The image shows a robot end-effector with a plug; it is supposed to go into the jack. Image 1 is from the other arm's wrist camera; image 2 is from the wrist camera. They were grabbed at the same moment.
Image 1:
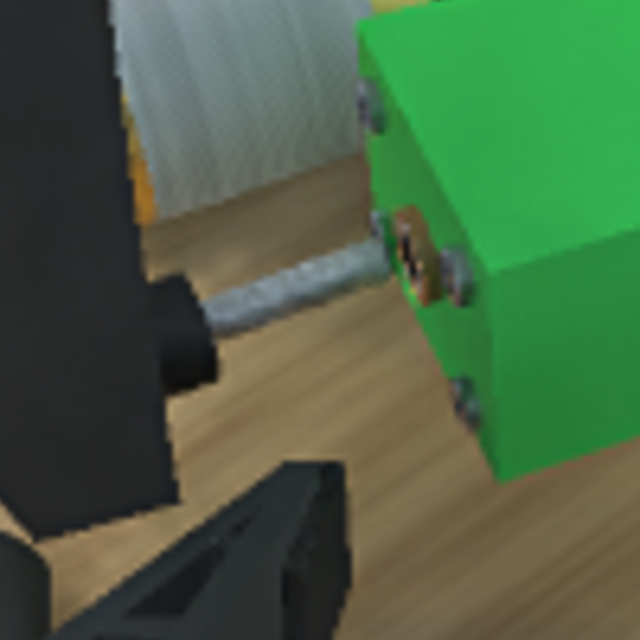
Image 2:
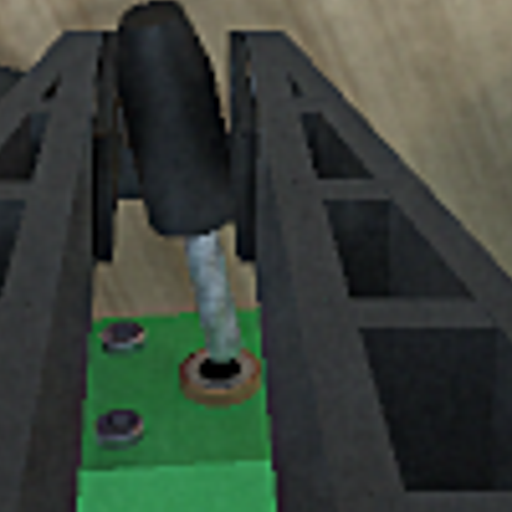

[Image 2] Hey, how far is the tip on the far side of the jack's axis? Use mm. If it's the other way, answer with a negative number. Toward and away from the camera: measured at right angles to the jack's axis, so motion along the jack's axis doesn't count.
0.0
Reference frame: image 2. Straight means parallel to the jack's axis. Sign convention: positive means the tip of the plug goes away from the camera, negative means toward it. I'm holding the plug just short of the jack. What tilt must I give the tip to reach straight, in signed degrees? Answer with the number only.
-3
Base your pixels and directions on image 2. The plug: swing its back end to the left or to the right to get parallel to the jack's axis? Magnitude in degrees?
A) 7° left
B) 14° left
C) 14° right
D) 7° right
D
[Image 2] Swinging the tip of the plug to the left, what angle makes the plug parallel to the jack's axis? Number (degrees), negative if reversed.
7
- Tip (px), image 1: (387,257)
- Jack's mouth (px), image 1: (409,258)
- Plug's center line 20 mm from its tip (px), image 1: (177,333)
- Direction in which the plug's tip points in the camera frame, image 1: [0.86, -0.33, 0.39]
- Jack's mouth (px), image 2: (219,368)
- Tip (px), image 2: (226,353)
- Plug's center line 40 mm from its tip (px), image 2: (153,23)
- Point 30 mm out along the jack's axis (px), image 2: (199,115)
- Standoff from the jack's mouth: 1.8 mm
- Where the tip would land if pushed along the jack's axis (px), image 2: (227,368)
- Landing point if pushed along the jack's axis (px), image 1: (406,251)
